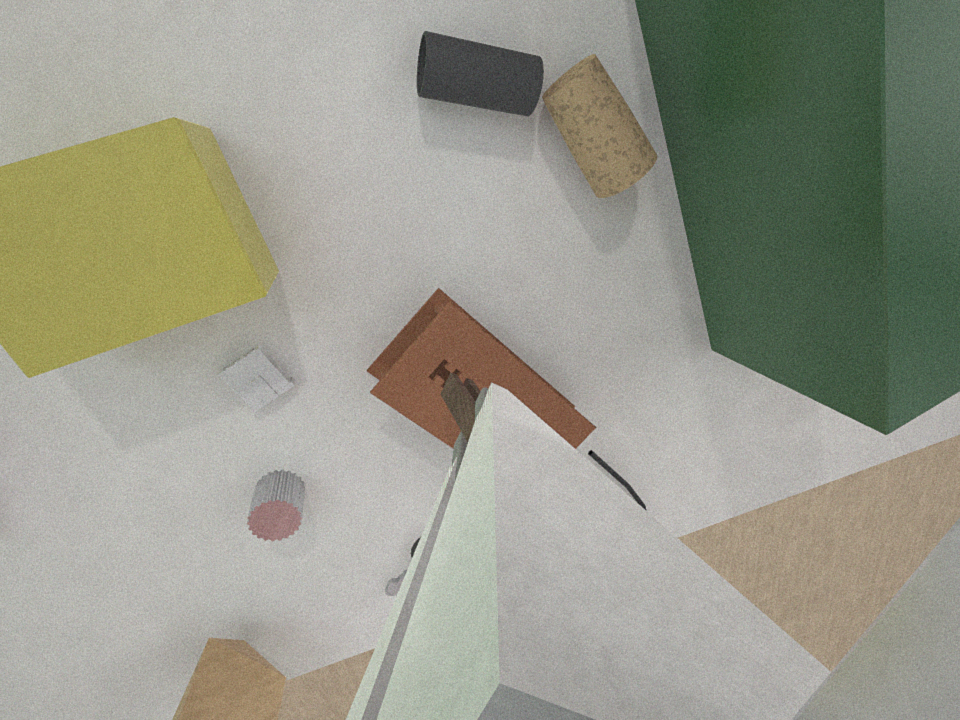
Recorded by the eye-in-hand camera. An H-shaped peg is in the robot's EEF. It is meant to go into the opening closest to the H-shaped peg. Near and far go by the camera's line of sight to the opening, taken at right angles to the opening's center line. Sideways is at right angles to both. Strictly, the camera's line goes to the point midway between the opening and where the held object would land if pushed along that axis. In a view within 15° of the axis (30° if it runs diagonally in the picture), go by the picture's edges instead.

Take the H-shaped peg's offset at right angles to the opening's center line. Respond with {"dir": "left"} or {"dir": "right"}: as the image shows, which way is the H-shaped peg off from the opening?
{"dir": "right"}

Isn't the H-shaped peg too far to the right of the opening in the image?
Yes

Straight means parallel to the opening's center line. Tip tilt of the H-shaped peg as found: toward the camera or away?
As found, the tip is tilted 2° toward the camera.

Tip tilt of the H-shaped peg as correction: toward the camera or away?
As correction, the tip should be tilted 2° away from the camera.

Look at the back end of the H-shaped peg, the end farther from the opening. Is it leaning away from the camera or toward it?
Away

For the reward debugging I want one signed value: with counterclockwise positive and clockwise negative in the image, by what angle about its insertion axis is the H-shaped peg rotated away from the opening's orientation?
17°

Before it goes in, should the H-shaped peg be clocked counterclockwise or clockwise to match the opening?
clockwise

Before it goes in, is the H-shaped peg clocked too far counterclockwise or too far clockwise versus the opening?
counterclockwise

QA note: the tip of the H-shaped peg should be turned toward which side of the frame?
Right

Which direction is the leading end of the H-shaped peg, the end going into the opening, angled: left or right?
left

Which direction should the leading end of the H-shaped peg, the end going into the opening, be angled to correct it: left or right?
right
